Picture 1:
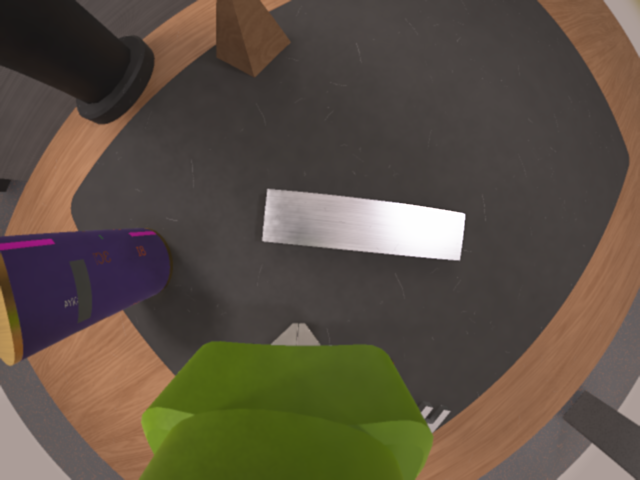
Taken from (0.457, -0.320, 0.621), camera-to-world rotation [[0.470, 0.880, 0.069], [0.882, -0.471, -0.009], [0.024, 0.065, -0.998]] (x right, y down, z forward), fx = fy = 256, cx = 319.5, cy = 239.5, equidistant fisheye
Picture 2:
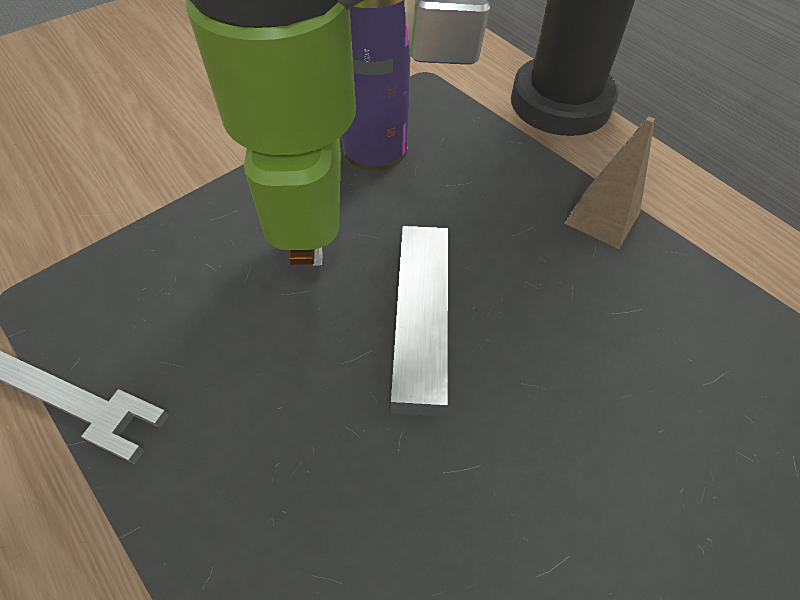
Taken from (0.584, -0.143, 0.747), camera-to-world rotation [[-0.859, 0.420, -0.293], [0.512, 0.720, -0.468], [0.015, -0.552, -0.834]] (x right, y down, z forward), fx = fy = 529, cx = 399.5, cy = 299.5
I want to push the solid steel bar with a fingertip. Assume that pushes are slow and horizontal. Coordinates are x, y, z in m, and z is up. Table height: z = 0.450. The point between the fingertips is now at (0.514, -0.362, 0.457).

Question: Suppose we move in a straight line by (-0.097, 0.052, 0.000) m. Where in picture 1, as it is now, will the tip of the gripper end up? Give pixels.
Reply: (297, 161)

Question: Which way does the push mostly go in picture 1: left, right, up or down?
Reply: up

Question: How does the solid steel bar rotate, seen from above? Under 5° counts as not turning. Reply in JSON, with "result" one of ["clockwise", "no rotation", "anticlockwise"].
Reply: {"result": "clockwise"}

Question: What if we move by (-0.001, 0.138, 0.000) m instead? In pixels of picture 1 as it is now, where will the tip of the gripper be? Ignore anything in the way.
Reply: (466, 231)
